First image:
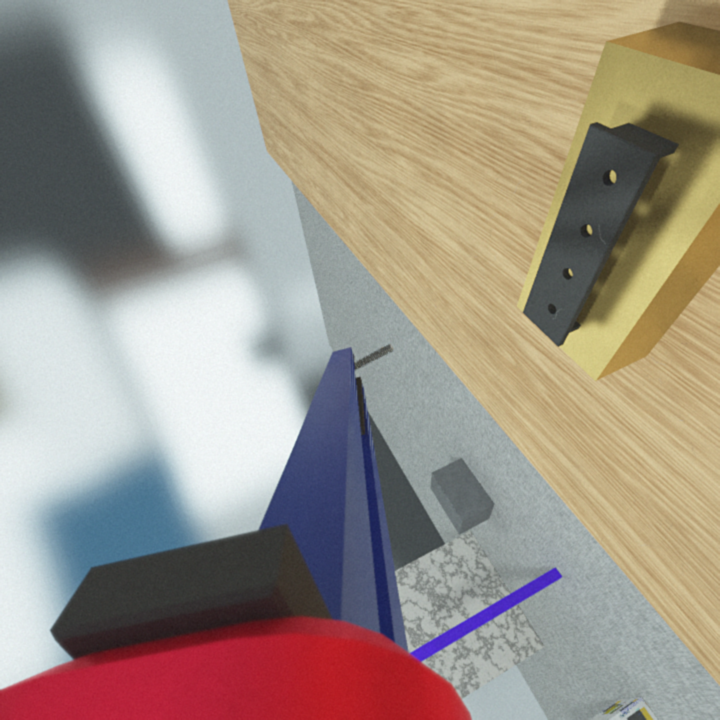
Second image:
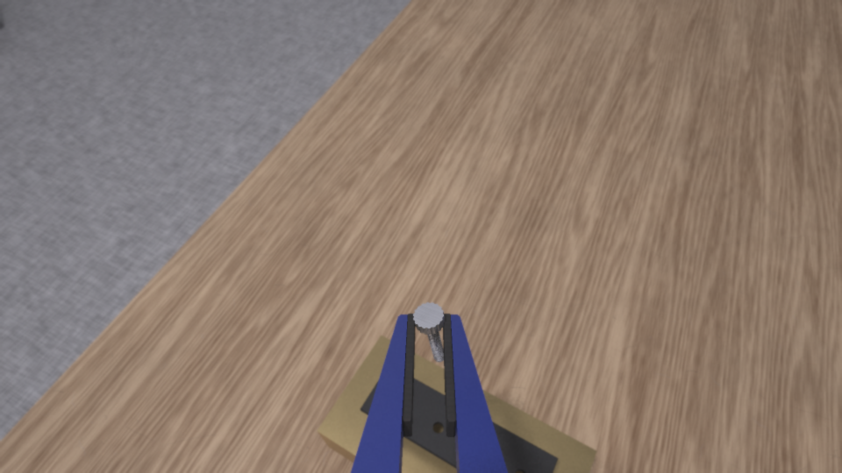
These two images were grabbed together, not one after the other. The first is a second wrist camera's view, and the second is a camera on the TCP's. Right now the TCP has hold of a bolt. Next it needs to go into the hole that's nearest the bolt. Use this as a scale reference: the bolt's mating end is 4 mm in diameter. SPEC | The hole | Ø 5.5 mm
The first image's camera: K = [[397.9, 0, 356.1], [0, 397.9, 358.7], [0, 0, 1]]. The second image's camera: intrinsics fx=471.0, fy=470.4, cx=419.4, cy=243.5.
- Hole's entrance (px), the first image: (567, 273)
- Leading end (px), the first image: (391, 347)
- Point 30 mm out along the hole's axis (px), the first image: (511, 296)
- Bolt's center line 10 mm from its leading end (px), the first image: (369, 358)
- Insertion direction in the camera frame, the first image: [0.91, -0.37, 0.20]
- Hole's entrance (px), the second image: (438, 427)
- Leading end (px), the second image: (439, 357)
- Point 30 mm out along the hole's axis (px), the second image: (439, 409)
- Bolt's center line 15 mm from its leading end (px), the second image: (433, 334)
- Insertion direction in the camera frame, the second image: [0.02, 0.59, 0.81]
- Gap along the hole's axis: 88.7 mm
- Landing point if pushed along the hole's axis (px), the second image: (436, 426)
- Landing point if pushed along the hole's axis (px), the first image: (566, 275)
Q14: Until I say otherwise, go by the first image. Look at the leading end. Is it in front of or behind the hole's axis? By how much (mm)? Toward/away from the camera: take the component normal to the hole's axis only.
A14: 0.7 mm behind
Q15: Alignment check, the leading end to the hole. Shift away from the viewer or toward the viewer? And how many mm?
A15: 0.7 mm toward
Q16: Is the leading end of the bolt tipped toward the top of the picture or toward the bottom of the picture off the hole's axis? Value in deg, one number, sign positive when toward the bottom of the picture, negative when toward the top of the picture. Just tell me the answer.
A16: -5
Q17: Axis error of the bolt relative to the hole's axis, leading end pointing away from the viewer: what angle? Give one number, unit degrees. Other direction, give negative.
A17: -9
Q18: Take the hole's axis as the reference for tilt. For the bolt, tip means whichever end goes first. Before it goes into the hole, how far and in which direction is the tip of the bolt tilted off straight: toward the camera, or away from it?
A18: 9° toward the camera
